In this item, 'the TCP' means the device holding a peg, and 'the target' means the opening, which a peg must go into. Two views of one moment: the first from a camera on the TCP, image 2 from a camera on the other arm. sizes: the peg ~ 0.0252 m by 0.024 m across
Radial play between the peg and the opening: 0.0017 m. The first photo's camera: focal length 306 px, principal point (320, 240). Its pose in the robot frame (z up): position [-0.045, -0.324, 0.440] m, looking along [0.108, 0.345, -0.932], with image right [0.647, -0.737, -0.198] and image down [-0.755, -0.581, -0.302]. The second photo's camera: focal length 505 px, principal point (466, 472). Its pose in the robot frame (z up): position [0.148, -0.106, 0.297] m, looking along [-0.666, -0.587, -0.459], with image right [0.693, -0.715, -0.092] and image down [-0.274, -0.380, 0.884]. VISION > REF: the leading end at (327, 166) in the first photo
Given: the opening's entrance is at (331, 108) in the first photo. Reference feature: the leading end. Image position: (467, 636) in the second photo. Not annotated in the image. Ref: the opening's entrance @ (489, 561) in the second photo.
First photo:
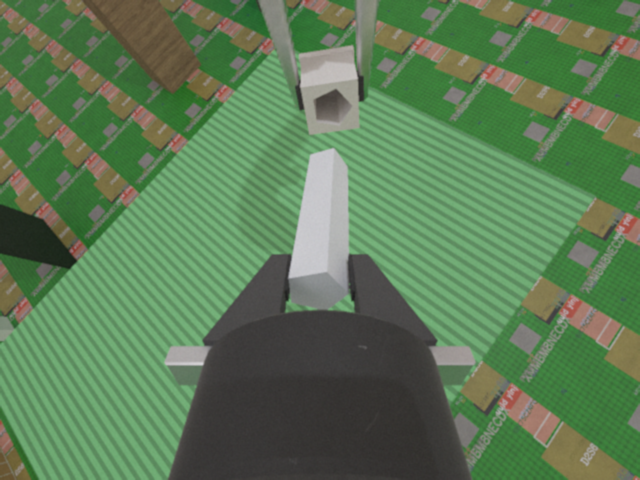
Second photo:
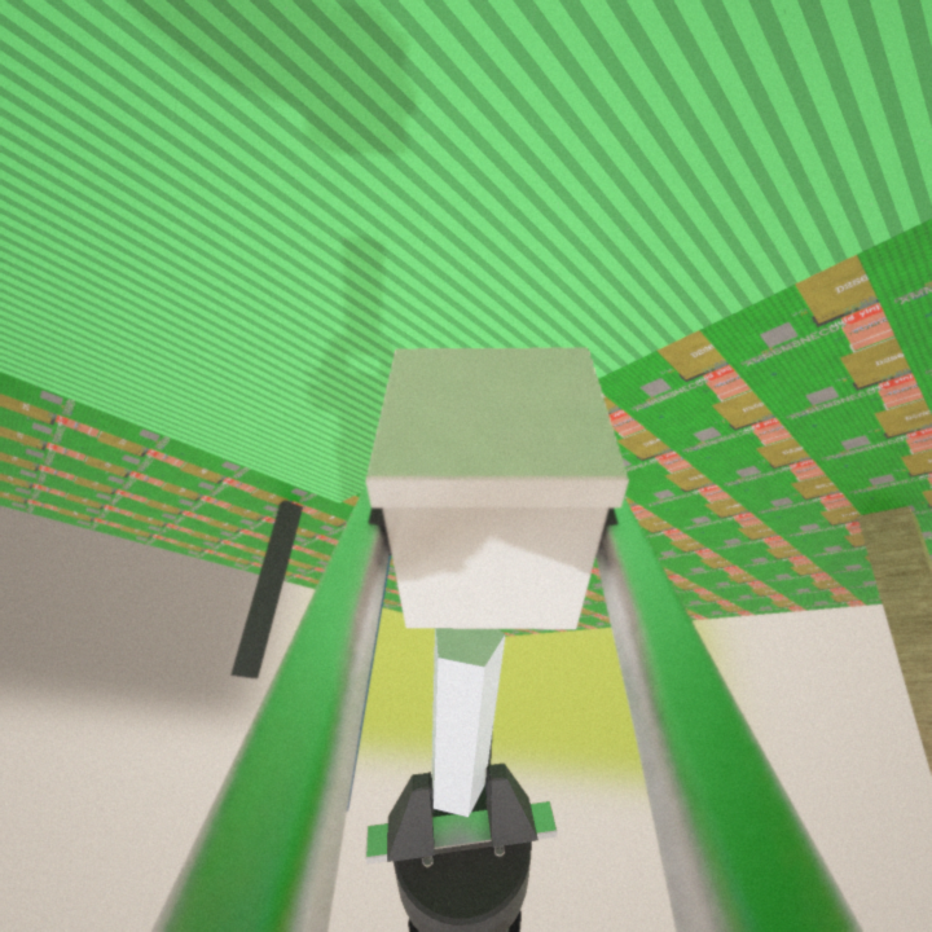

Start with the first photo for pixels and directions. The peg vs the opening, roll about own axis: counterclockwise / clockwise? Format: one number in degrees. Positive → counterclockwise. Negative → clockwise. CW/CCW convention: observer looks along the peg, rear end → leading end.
-7
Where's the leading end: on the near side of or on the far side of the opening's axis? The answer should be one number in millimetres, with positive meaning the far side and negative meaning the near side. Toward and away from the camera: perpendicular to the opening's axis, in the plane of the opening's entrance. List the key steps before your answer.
The first photo: leading end at (327, 166), opening at (331, 108)
The second photo: leading end at (467, 636), opening at (489, 561)
Let g be the gap along the axis, d the offset away from the first photo's camera, and s the offset to the right in the first photo
s ≈ -6.3 mm
In the first photo it looks 33.9 mm out along the axis: 0.5 g + 0.87 d + 0.02 s = 33.9
In the second photo it looks 26.0 mm out along the axis: 0.59 g - 0.81 d - 0.06 s = 26.0
Solving: g = 54.3 mm, d = 7.9 mm
So: 7.9
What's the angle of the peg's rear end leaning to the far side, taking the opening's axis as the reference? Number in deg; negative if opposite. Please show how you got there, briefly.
If it were straight, the peg would be seen about 40° from end-on
It's seen about 29° from end-on
Its rear end leans 40 - 29 = 11° to the near side, so its leading end points to the far side
So: -11
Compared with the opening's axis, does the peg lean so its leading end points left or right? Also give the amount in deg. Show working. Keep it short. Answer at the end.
Leading end at (327, 166)
50 mm back along its center line: (323, 212)
If it were straight, that would be at (331, 225)
The difference has a component of 6.4 px left
At about 1.84 px/mm, that's 6.4 / 1.84 = 3.5 mm
Its rear end leans asin(3.5 / 50) = 4° that way, so its leading end points right
So: Right, 4°
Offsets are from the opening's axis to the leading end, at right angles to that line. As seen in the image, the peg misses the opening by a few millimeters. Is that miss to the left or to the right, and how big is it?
To the left, 6.3 mm
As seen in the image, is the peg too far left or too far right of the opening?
Too far left
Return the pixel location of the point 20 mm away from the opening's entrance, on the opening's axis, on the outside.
(333, 124)
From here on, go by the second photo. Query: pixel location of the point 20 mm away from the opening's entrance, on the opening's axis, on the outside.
(488, 602)
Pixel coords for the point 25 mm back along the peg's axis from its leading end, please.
(464, 681)
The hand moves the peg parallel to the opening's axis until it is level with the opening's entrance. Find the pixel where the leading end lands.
(464, 538)
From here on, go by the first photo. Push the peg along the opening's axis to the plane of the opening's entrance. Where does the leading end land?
(324, 119)
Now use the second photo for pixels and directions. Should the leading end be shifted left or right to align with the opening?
Right
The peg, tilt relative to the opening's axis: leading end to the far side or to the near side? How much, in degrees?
Far side, 11°
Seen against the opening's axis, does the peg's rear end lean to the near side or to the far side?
Near side
